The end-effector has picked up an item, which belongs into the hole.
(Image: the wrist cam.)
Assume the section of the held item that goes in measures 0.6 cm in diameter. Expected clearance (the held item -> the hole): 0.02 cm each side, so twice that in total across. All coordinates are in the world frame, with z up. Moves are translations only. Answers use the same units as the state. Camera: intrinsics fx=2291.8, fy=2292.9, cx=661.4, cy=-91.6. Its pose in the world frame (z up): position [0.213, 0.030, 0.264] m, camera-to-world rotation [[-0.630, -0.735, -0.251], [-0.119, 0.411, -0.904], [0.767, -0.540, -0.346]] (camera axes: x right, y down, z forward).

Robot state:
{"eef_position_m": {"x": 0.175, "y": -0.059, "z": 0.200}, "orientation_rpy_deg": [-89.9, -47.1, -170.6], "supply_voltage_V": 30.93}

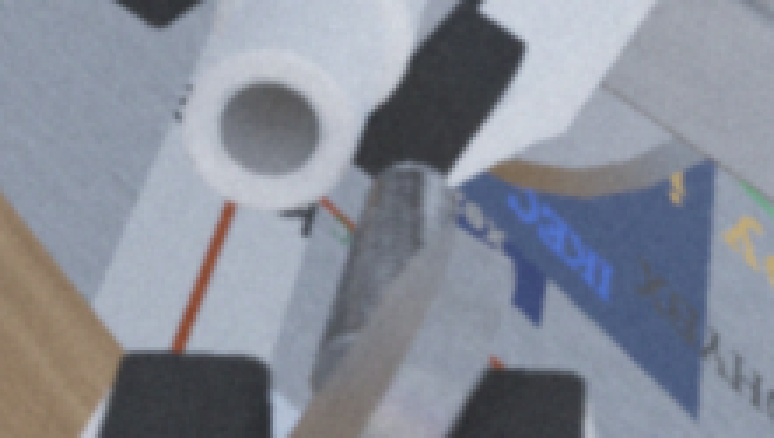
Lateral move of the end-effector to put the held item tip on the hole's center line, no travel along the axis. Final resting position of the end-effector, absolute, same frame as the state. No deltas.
{"x": 0.184, "y": -0.059, "z": 0.196}
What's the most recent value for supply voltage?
30.93 V
